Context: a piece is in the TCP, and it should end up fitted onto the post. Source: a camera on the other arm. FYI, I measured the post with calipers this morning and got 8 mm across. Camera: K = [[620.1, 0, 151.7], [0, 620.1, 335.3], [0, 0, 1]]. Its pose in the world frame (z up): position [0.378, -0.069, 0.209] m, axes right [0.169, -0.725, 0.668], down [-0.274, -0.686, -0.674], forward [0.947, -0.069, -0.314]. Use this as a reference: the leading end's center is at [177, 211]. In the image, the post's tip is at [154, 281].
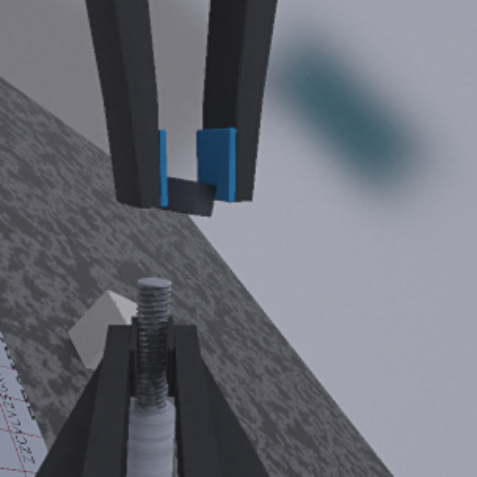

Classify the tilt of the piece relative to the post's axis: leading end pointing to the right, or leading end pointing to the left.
Left
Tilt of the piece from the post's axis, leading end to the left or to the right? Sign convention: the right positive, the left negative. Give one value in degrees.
-8
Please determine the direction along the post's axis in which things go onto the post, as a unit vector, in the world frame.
[0.00, -0.65, -0.76]
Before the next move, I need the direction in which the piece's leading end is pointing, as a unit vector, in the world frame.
[-0.07, -0.55, -0.83]
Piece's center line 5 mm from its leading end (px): [181, 188]
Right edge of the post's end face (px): [171, 281]
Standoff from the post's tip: 15 mm
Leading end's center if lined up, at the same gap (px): [156, 211]
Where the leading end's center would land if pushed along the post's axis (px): [174, 280]
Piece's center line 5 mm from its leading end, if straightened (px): [178, 187]
